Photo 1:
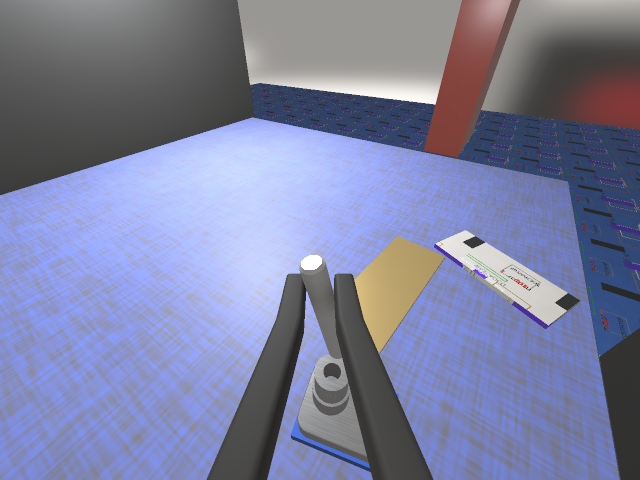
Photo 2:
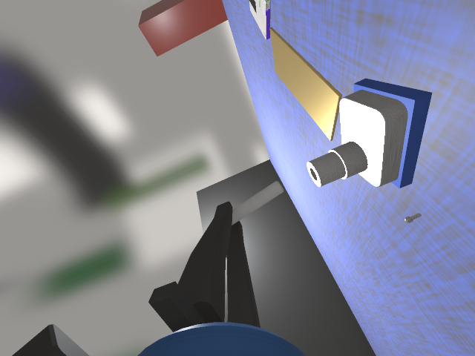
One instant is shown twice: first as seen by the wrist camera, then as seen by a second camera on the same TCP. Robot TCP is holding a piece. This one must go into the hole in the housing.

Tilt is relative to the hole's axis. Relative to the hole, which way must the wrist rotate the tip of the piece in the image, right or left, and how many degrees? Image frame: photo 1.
Left, 11 degrees
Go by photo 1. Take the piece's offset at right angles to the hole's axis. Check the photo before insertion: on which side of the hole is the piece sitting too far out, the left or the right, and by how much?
The right, 3 mm
